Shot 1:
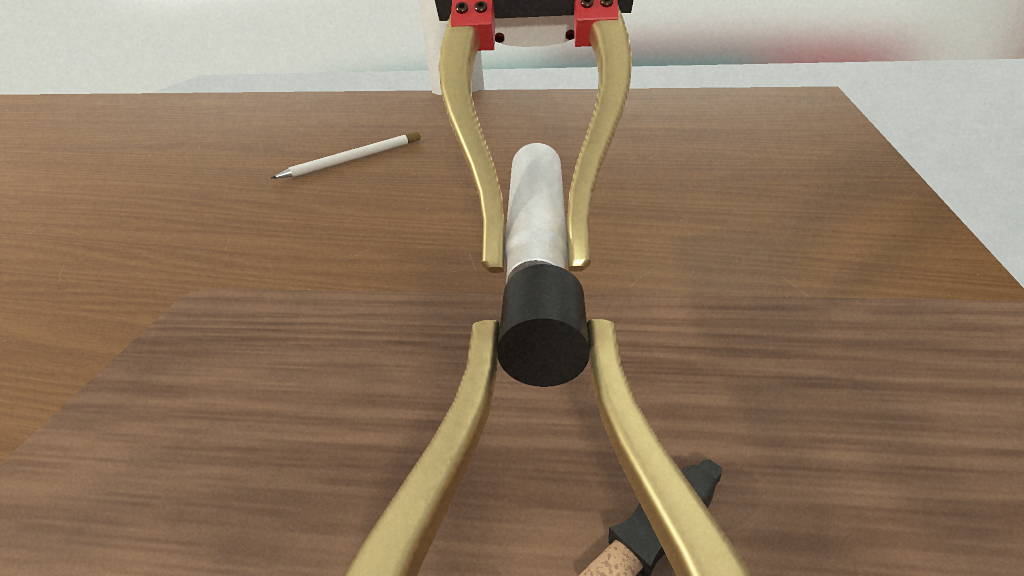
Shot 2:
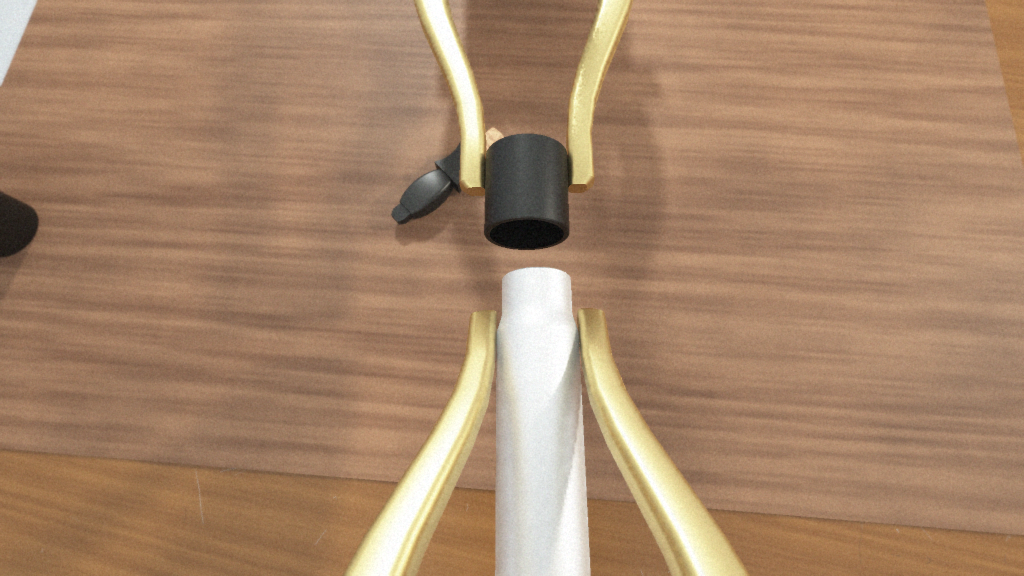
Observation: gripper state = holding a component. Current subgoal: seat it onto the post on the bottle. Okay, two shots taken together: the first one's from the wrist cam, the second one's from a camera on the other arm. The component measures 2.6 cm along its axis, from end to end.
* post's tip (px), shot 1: (535, 283)
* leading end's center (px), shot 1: (543, 297)
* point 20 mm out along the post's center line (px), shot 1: (535, 323)
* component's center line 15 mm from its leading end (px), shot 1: (543, 328)
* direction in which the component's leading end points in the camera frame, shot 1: [0.05, -0.58, 0.81]
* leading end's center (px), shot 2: (526, 235)
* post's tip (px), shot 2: (536, 279)
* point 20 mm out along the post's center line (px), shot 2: (534, 217)
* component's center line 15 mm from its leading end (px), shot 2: (526, 188)
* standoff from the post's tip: 12.3 mm
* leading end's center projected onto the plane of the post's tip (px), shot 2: (527, 274)
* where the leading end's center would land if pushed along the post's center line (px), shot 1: (543, 273)

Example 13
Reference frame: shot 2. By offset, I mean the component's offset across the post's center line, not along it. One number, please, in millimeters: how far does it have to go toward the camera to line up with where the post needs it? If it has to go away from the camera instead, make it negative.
-4.1 mm

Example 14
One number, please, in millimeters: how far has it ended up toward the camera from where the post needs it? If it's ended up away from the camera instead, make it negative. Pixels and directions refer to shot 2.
+4.1 mm

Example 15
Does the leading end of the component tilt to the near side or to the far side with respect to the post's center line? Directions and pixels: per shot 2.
far side

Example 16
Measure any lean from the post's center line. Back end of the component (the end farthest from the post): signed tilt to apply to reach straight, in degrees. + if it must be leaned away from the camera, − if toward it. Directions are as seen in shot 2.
2°

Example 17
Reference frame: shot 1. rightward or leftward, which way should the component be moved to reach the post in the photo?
leftward

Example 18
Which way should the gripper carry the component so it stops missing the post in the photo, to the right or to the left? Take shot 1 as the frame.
It should carry it to the left.
